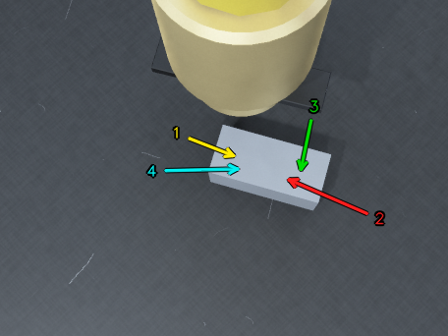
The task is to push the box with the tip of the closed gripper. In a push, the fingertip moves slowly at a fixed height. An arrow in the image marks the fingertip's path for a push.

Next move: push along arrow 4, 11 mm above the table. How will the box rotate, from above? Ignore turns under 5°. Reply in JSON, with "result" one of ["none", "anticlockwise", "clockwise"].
{"result": "none"}
